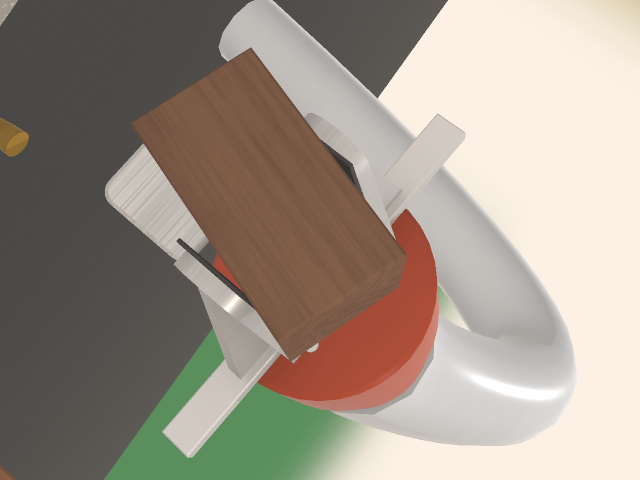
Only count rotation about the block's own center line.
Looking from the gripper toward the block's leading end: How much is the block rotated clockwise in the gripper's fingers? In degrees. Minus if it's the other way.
-14
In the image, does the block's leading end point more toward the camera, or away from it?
toward
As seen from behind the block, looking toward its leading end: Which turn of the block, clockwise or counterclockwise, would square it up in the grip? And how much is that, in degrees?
clockwise, 14°
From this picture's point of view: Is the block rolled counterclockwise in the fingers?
no
